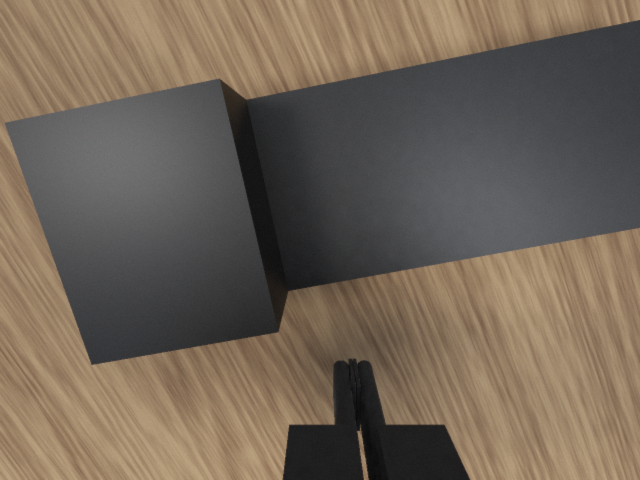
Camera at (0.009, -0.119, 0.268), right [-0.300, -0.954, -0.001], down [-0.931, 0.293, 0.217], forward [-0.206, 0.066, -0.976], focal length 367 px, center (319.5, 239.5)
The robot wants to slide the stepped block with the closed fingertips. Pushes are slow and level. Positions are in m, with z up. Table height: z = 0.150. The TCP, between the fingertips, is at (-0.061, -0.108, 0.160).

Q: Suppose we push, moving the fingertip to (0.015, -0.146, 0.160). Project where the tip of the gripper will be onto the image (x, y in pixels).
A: (407, 109)

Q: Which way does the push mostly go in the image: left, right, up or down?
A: up

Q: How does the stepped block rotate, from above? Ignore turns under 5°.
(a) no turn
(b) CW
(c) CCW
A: c
